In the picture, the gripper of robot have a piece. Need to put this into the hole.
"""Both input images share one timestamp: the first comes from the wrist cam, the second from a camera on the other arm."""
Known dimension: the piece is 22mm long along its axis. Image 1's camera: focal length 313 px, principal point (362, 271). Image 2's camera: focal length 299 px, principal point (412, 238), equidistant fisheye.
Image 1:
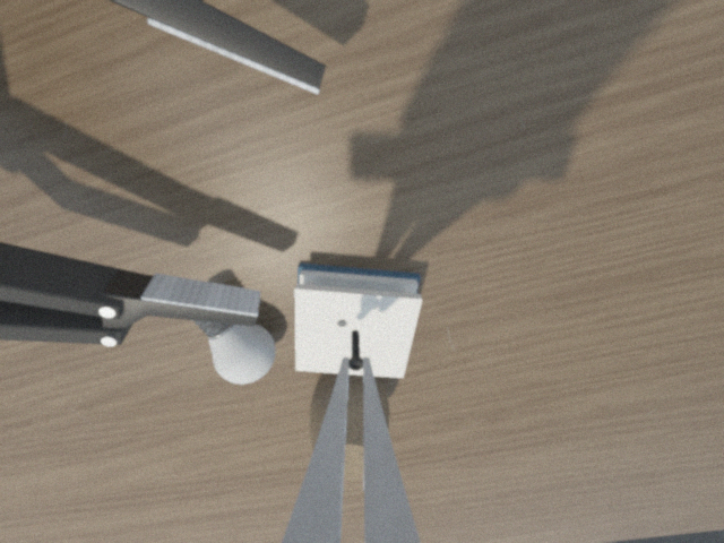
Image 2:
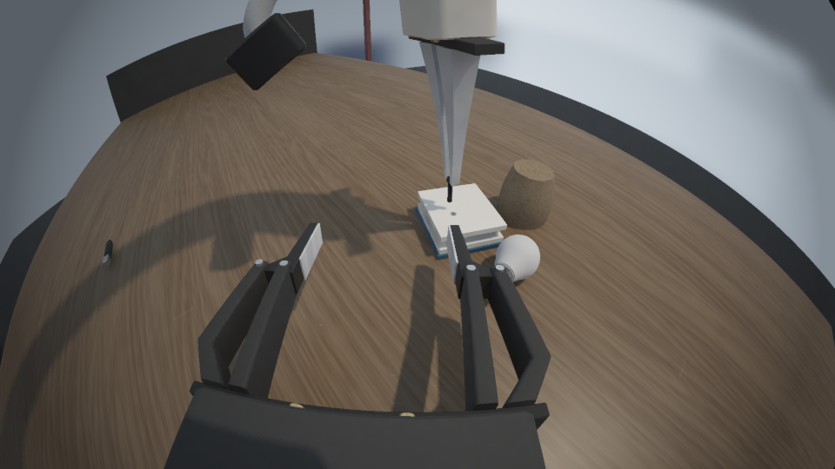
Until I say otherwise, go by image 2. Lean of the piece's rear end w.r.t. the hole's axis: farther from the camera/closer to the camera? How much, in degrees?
Farther, 1 degree

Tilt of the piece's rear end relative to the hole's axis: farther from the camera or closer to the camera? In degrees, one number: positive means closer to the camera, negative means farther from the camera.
-1

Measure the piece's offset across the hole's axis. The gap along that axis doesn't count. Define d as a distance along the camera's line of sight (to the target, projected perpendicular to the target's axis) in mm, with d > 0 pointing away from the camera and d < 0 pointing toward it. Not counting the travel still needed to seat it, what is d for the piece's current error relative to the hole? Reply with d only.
5.4

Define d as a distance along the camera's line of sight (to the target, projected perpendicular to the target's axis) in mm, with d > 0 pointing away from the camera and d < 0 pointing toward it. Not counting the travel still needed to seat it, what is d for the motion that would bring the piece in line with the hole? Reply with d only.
-5.4

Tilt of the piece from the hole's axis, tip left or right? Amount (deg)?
Right, 2 degrees
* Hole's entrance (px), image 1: (342, 323)
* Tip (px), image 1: (355, 332)
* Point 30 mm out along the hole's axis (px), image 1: (338, 370)
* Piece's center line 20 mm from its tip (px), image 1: (356, 363)
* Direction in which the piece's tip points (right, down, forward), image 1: [-0.04, -0.48, 0.87]
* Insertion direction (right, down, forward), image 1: [0.00, -0.51, 0.86]
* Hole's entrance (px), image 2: (453, 213)
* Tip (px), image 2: (449, 201)
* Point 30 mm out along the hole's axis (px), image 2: (456, 181)
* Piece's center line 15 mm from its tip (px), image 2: (450, 185)
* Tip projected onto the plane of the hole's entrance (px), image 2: (448, 209)
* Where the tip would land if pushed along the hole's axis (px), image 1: (355, 322)

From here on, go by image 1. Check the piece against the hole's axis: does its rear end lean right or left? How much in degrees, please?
Right, 2 degrees
